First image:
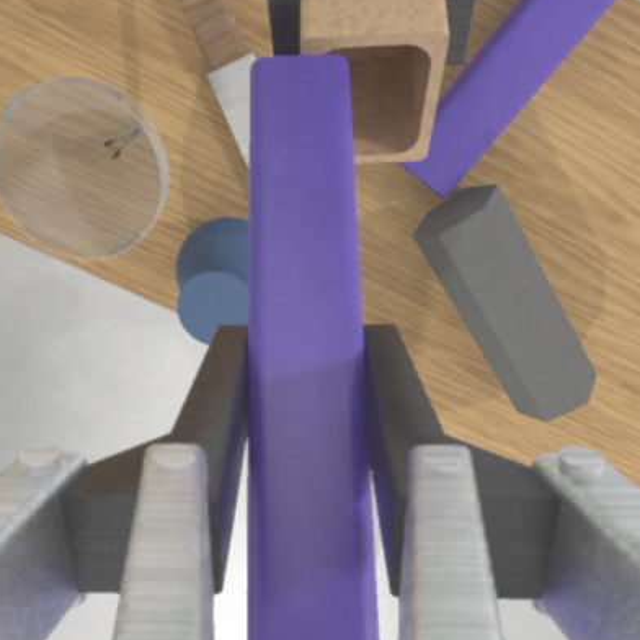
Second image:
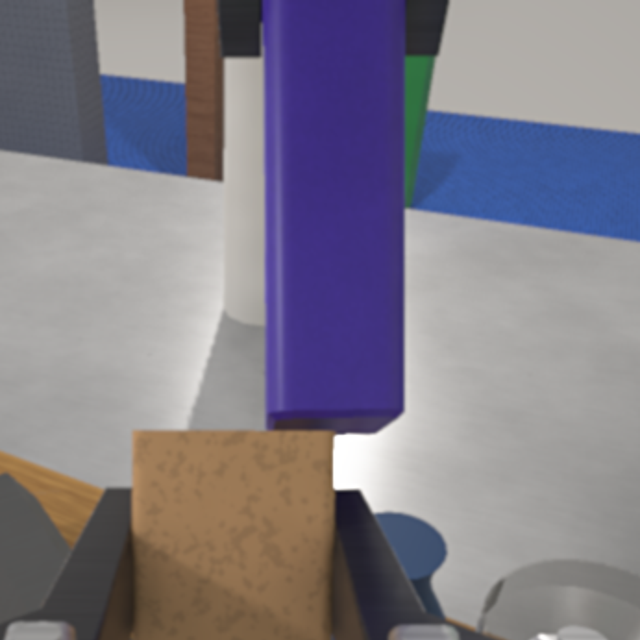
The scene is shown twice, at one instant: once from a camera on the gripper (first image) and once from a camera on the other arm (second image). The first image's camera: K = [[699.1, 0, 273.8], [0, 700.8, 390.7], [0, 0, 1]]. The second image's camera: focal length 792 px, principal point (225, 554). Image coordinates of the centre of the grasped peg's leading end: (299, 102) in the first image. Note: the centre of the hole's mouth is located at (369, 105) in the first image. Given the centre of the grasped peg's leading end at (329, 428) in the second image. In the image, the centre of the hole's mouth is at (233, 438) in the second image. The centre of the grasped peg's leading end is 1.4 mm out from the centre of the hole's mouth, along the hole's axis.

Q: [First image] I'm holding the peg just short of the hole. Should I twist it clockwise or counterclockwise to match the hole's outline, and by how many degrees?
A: Counterclockwise, 2 degrees.
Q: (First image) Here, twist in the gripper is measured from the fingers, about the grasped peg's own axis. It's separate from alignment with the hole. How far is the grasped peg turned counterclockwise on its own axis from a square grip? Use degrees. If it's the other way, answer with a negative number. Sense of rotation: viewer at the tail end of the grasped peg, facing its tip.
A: 0
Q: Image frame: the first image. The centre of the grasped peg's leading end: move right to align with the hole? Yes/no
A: Yes
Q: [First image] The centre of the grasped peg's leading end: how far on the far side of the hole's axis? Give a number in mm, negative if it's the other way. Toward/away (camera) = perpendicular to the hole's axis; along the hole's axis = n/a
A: -4
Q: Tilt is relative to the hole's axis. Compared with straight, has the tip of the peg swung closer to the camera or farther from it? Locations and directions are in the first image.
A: closer
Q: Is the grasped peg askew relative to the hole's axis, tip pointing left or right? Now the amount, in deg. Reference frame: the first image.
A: 1 degree left
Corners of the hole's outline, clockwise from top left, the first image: (313, 48), (434, 43), (416, 153), (316, 157)
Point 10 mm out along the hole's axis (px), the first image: (371, 144)
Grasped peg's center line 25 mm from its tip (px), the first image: (302, 206)
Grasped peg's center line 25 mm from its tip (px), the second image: (328, 259)
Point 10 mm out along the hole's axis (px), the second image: (234, 373)
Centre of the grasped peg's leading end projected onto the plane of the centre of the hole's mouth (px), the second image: (329, 437)
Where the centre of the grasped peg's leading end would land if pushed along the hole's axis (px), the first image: (299, 96)
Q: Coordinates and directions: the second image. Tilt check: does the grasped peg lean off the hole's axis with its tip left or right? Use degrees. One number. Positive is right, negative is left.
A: 1
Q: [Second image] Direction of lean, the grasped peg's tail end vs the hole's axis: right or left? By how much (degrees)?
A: 1 degree left
